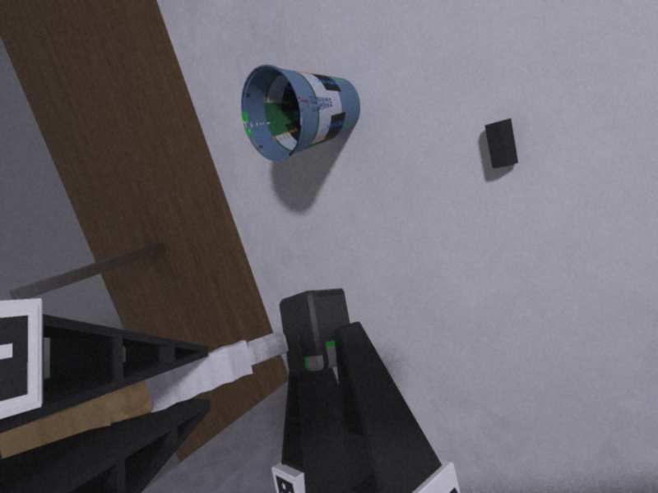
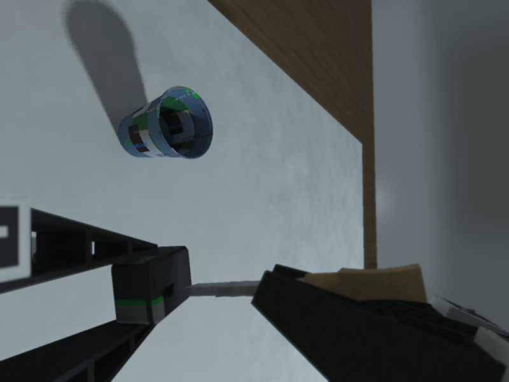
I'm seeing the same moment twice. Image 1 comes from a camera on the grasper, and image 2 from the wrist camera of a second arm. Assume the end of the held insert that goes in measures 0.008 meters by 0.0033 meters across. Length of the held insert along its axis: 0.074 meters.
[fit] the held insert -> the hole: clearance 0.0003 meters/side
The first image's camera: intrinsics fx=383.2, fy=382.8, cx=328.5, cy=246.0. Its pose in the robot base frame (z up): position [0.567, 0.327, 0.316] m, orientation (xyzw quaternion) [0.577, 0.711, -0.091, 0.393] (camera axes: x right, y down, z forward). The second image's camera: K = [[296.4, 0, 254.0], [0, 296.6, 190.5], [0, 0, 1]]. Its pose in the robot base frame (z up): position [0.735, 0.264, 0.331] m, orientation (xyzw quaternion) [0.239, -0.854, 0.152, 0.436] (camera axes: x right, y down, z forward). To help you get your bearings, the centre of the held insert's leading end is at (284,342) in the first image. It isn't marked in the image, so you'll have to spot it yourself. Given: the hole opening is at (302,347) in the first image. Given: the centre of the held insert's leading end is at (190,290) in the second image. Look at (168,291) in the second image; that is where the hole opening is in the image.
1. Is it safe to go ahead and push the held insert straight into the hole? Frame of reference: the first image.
Not yet. Swing the held insert's back end 9° up in the image and 6° towards the camera, pivoting on its tip. Twist it 9° counterclockwise, as seen from its back end. Shift the held insert 3 mm down in the image. Then push it straight in.

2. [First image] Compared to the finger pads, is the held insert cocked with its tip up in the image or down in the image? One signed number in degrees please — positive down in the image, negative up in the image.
-10
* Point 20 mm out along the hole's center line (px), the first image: (251,357)
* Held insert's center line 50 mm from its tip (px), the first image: (121,403)
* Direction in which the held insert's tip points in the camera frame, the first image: [0.79, -0.18, 0.58]
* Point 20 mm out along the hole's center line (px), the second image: (220,292)
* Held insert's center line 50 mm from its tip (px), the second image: (329,285)
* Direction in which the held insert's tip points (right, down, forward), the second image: [-0.90, 0.17, 0.41]
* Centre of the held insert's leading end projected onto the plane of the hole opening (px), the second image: (172,290)
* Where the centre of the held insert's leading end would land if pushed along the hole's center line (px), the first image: (302,339)
